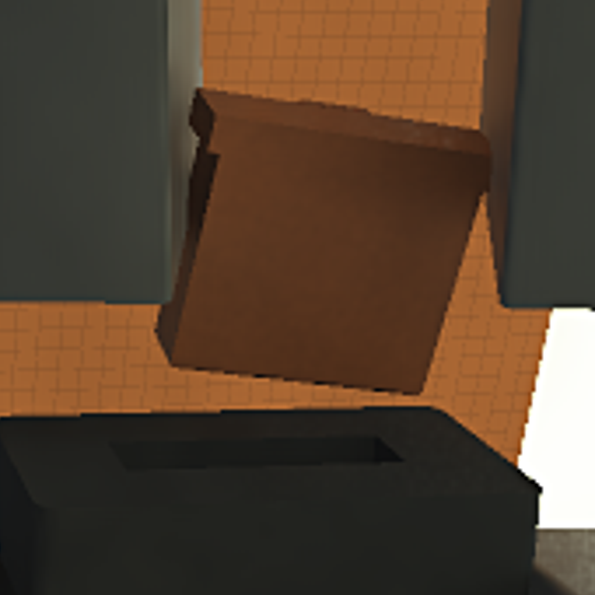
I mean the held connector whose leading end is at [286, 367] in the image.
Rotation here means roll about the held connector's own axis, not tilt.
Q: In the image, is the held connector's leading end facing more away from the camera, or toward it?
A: Away
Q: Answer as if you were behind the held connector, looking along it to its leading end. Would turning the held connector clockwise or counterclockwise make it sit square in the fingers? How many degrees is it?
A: Clockwise, 16.9°
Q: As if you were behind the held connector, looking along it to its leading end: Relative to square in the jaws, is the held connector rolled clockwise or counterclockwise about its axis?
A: Counterclockwise
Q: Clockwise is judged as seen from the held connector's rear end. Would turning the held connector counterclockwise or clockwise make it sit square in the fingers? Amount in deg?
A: Clockwise, 16.9°
